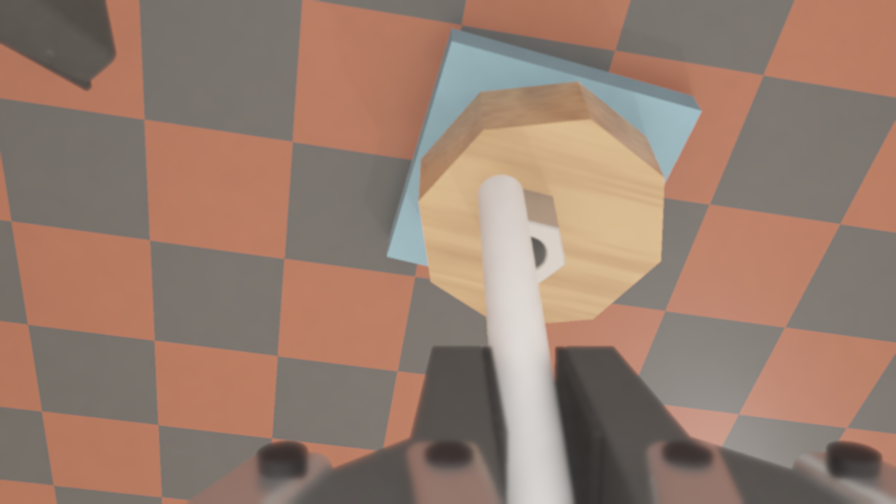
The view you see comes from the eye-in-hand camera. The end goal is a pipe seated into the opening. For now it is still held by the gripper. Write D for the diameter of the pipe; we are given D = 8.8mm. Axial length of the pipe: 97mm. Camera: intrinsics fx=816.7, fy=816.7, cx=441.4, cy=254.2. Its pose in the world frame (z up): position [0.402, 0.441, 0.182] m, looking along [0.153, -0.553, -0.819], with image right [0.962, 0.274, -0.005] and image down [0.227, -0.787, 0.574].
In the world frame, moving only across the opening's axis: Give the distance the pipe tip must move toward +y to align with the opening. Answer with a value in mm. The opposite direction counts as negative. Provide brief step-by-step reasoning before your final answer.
Move to the right ≈ 3.3 mm, along [0.91, 0.42, 0.00]
Move further from the camera ≈ 17.9 mm, along [0.42, -0.91, 0.00]
y: 3.3 × 0.42 + 17.9 × -0.91 = -14.9 mm
=> -14.9
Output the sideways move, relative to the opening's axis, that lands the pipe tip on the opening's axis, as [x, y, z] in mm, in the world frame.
[10.4, -14.9, 0.0]
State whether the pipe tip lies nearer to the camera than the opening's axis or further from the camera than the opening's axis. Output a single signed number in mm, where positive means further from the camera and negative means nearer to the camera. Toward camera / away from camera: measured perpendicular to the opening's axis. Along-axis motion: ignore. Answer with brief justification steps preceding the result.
Tip at [500, 194], opening at [524, 255]
Gap along the axis ≈ 4.2 mm
Pushed straight in, it lands at [499, 184]
Its miss has a component of 73.5 px nearer to the camera
Scale that way ≈ 4.12 px/mm
Offset = 73.5 / 4.12 = 17.8 mm
=> -17.8
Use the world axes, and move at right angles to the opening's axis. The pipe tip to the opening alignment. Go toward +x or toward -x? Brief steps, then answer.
Move to the right ≈ 3.3 mm, along [0.91, 0.42, 0.00]
Move further from the camera ≈ 17.9 mm, along [0.42, -0.91, 0.00]
x: 3.3 × 0.91 + 17.9 × 0.42 = 10.5 mm
=> +x
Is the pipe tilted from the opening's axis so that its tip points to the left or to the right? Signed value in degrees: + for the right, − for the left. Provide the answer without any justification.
0
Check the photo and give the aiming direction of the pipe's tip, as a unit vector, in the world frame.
[0.00, -0.01, -1.00]
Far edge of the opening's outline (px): [526, 272]
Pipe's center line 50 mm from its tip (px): [521, 371]
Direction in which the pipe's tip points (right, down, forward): [0.00, -0.57, 0.82]
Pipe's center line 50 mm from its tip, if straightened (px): [519, 373]
